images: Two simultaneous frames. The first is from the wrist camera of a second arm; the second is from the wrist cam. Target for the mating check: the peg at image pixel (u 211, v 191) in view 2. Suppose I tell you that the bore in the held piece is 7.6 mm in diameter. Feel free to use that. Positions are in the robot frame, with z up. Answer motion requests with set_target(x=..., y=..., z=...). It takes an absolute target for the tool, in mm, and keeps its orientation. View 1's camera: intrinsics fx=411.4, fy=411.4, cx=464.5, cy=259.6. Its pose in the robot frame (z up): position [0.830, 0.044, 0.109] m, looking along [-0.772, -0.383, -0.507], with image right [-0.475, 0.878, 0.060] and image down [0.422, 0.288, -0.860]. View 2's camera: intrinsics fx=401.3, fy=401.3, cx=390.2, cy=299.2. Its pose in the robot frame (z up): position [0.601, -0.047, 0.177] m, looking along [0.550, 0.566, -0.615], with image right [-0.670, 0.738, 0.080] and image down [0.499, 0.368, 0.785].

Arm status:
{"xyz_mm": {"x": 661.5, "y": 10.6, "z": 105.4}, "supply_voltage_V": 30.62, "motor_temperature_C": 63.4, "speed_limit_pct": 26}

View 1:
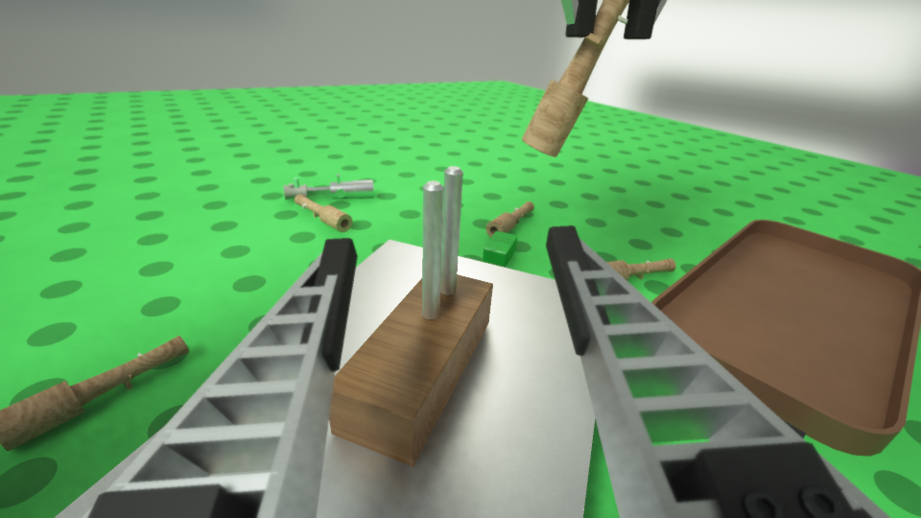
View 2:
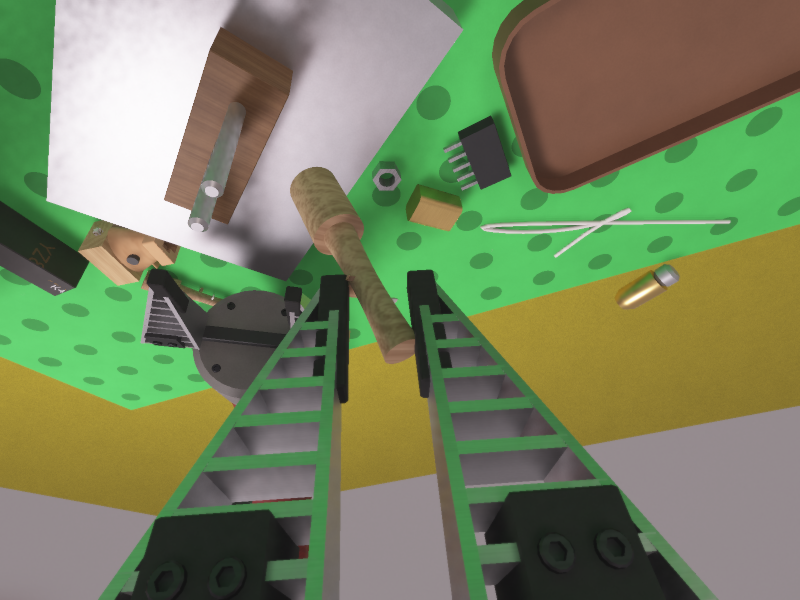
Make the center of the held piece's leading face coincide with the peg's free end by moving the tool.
set_target(x=688.1, y=-12.6, z=99.3)
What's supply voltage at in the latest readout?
30.62 V
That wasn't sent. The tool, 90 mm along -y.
set_target(x=661.5, y=-79.4, z=105.4)
